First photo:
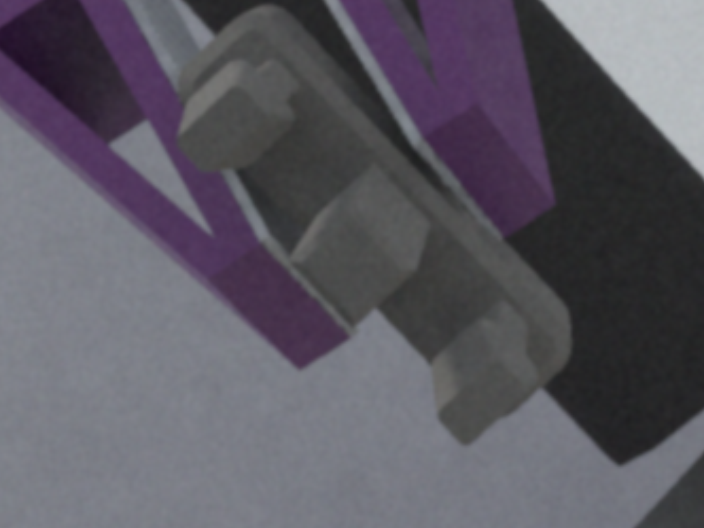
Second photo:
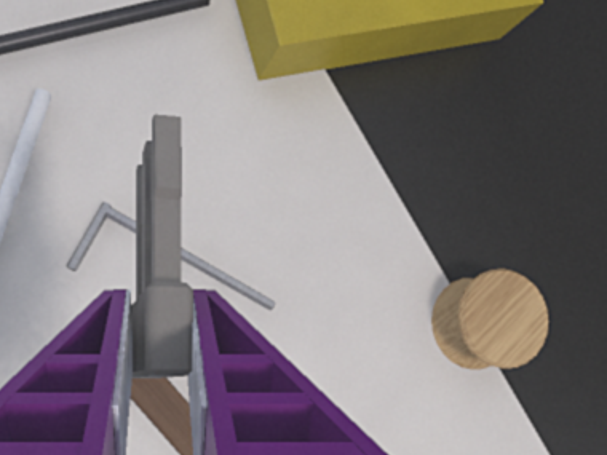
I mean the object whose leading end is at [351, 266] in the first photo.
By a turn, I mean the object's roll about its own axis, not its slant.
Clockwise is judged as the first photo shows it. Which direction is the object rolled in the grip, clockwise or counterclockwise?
counterclockwise
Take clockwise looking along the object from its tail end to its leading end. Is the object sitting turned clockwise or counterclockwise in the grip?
clockwise
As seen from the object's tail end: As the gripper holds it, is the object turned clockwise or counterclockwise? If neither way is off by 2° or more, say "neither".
clockwise
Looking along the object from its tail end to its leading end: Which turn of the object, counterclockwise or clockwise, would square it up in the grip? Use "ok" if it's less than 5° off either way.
counterclockwise
